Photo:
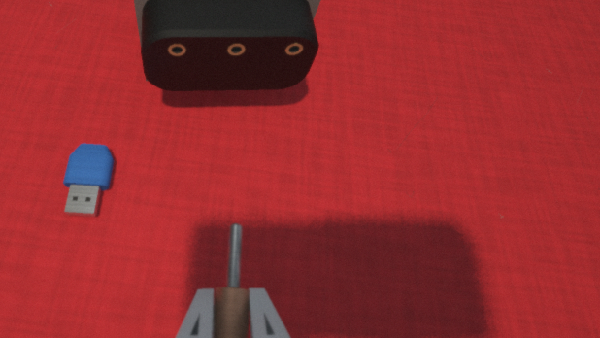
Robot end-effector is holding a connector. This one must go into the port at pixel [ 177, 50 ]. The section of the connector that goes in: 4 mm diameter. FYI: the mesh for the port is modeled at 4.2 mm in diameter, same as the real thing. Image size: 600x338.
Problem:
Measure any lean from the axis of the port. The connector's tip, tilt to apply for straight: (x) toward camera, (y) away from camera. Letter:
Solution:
y
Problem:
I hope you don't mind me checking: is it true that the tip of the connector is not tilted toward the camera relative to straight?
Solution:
No
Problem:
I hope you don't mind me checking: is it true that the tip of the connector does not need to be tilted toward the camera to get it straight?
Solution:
Yes
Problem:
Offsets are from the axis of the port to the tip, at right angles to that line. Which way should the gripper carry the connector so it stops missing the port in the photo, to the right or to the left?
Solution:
It should carry it to the left.
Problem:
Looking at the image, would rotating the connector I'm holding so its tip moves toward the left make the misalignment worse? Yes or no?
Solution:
No
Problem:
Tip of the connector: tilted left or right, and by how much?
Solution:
Right by 8°
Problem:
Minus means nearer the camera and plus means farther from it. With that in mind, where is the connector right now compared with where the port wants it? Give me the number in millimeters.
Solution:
-1.7 mm
